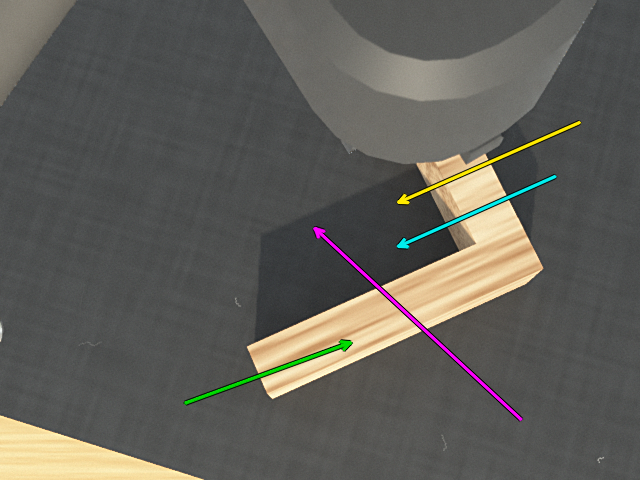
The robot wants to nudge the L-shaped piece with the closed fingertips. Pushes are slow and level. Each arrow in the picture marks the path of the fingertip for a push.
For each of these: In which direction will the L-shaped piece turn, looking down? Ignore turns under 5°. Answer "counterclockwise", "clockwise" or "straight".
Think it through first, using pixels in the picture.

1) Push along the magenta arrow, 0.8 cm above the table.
Center of mass: (416, 244)
Path: (520, 419) to (315, 228)
Looking along the push, its line passes 1.8 cm left of the center of mass.
Pushing on the left turns it clockwise.
Answer: clockwise
